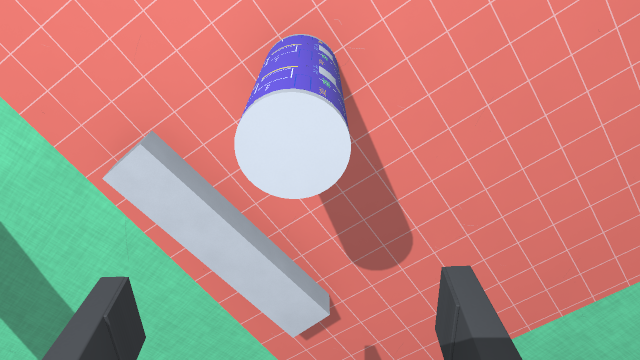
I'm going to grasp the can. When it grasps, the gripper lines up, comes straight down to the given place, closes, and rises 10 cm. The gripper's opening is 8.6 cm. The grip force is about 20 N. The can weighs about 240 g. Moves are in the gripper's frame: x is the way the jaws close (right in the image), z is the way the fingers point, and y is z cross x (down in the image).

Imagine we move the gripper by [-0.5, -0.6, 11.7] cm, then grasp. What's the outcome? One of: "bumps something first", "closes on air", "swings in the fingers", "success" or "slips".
success
